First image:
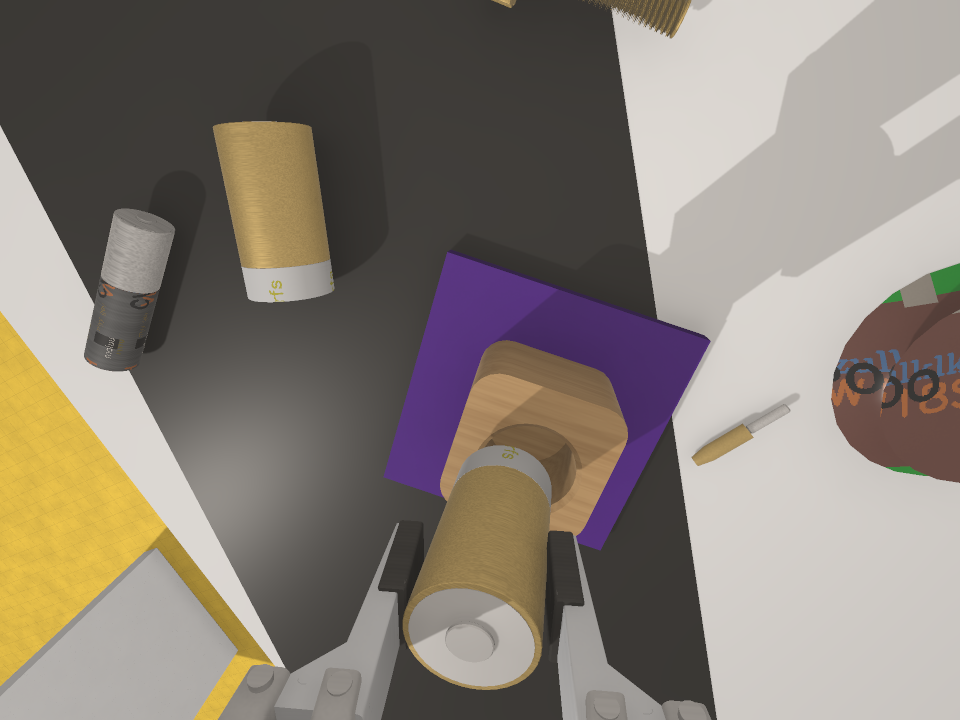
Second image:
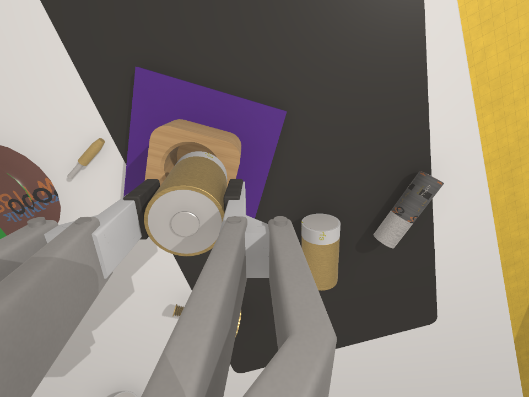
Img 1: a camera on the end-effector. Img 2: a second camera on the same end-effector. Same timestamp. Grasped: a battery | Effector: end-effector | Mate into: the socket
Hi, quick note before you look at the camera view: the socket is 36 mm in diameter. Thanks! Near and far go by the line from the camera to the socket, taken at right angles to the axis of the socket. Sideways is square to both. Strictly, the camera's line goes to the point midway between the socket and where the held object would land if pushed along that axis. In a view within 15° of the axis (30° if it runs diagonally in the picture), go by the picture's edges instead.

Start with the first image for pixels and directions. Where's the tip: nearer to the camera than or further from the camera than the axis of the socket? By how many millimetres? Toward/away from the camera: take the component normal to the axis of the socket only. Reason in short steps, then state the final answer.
The first image: tip at (504, 486), socket at (527, 472)
The second image: tip at (200, 177), socket at (191, 172)
Let g be the gap along the axis, d the offset away from the first image's camera, and s the offset to the right in the first image
s ≈ -7.8 mm
In the first image it looks 5.4 mm out along the axis: 0.55 g + 0.84 d + 0.03 s = 5.4
In the second image it looks -0.4 mm out along the axis: 0.35 g - 0.76 d + 0.55 s = -0.4
Solving: g = 10.6 mm, d = -0.2 mm
=> Nearer, 0.2 mm

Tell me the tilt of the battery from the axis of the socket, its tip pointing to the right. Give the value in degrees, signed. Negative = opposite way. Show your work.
Tip at (504, 486)
50 mm back along its center line: (478, 601)
If it were straight, that would be at (490, 603)
The difference has a component of 11.8 px to the left
At about 3.97 px/mm, that's 11.8 / 3.97 = 3.0 mm
Its tail end leans asin(3.0 / 50) = 3° that way, so its tip points to the right
=> +3
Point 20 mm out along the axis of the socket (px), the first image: (525, 506)
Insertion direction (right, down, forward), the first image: [0.12, -0.34, 0.93]
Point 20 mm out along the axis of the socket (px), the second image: (184, 181)
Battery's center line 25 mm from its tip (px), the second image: (195, 191)
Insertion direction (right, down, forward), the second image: [-0.06, -0.38, 0.92]
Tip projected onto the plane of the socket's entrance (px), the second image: (203, 172)
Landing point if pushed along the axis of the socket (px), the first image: (506, 469)

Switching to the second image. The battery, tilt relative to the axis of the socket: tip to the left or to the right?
Left

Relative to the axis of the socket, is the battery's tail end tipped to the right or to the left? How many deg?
Right, 3°
